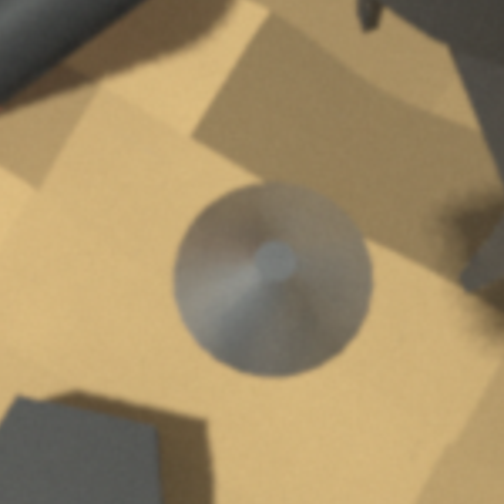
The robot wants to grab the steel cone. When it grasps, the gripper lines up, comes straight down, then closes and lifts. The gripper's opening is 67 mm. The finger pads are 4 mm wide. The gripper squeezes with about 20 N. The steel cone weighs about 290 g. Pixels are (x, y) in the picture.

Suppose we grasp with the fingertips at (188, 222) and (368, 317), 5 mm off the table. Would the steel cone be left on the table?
Yes.
